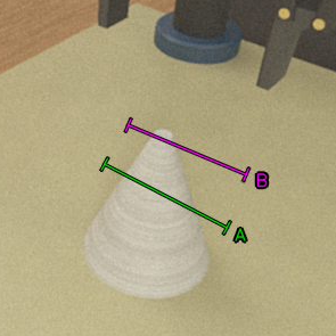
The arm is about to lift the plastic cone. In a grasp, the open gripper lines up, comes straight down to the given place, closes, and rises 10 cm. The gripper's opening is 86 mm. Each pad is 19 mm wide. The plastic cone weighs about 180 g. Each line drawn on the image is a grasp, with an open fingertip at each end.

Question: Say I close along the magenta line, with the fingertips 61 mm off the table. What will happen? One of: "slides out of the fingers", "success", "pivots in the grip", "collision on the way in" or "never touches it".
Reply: never touches it
